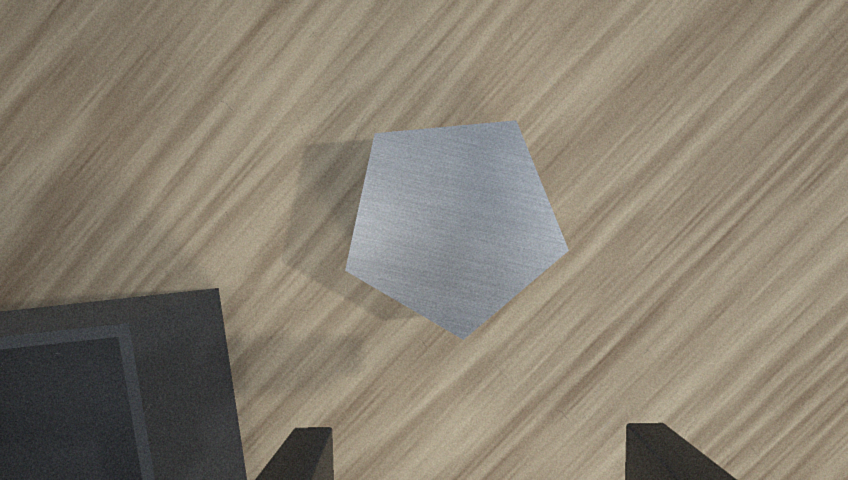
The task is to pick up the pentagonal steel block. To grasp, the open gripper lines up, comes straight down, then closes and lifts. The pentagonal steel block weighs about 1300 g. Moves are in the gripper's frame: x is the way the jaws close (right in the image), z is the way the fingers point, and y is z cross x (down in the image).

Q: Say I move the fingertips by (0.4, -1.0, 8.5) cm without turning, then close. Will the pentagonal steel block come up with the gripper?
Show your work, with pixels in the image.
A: Open fingertips: (383, 319) and (541, 317)
Their height above the table: 0.8 cm
Way in: clear.
The fingers overlap it by 2.9 cm from their tips.
They meet a corner or a slope.
That's too steep for friction to hold.
Answer: No

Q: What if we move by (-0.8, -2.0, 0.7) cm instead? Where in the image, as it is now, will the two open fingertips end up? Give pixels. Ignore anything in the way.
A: (303, 366) and (580, 362)

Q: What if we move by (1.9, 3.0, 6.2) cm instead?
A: (417, 437) and (595, 435)
